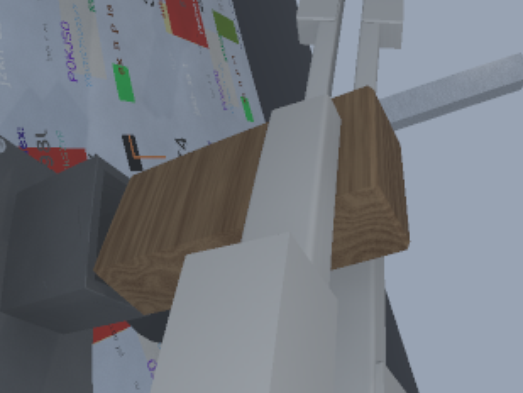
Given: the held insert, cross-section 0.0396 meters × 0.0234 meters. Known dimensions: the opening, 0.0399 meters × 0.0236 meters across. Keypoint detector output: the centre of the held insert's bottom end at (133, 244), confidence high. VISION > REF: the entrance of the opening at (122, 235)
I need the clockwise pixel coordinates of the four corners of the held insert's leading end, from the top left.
(129, 181), (166, 222), (139, 310), (94, 270)
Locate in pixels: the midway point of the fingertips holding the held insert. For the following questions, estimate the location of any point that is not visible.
(331, 159)
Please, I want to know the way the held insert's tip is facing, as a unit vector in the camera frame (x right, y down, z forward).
[-0.93, 0.30, 0.23]
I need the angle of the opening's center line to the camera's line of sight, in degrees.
51
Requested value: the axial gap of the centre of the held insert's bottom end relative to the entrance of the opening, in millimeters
8.7
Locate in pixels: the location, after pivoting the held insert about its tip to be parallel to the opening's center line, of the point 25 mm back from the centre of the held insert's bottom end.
(195, 223)
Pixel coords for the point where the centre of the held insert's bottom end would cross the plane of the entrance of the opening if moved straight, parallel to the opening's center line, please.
(114, 250)
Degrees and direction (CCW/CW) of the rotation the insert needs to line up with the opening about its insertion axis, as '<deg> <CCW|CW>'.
18 CCW
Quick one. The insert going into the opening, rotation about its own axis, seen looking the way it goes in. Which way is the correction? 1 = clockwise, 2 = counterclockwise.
2
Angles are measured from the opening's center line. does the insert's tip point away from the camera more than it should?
yes
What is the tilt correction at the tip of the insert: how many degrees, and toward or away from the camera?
3° toward the camera
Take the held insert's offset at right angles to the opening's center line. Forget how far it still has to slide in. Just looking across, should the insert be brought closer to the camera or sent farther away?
farther away
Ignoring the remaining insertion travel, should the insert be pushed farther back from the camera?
Yes.
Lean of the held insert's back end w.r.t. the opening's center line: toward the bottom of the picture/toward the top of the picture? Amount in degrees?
0°
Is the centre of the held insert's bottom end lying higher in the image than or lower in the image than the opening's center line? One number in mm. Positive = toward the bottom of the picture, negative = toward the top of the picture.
+3.8
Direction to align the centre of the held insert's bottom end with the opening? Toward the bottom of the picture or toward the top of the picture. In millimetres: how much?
3.8 mm up
